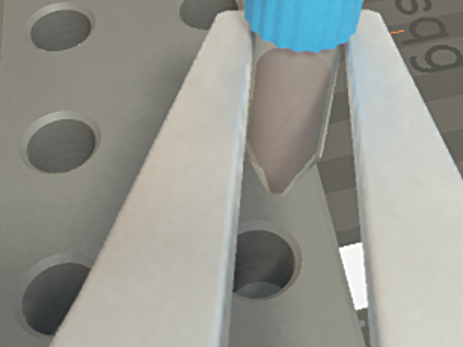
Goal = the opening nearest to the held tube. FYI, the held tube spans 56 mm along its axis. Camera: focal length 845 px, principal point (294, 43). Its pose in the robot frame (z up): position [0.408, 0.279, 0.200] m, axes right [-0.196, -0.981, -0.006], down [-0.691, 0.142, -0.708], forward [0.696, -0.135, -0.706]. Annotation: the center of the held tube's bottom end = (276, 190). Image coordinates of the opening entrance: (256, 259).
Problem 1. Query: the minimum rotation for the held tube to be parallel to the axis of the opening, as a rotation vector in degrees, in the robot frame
[-7, -3, 0]
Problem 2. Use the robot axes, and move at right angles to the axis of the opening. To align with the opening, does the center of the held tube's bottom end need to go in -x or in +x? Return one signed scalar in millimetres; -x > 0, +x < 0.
-3.9
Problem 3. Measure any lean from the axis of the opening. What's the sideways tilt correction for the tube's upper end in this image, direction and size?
Left, 6.7°
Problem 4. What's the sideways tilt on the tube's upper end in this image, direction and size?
Right, 6.7°
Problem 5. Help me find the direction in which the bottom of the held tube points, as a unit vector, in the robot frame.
[-0.06, 0.12, -0.99]
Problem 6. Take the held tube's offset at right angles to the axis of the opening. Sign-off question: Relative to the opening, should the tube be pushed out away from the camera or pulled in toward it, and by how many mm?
Out away from the camera, 3.3 mm
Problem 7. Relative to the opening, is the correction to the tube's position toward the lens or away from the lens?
Away from the lens
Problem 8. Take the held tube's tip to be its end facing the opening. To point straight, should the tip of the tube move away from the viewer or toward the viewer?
away
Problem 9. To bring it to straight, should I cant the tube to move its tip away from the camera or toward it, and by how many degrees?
Tip away from the camera, 4.3°
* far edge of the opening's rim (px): (255, 226)
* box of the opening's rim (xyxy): [217, 226, 295, 294]
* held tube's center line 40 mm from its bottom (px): (299, 30)
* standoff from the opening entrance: 30.0 mm
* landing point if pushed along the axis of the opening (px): (279, 271)
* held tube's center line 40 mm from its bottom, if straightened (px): (271, 43)
